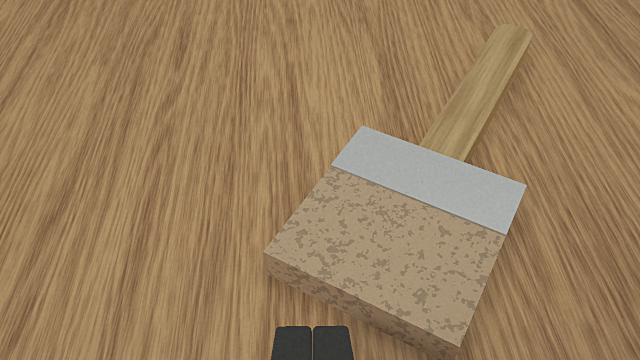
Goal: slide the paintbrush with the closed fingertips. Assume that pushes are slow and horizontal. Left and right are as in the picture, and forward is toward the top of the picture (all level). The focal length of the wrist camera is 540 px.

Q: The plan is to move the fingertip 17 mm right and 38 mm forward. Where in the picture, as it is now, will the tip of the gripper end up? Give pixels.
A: [363, 247]

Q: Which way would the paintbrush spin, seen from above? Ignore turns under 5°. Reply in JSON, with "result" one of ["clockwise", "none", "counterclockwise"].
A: {"result": "none"}
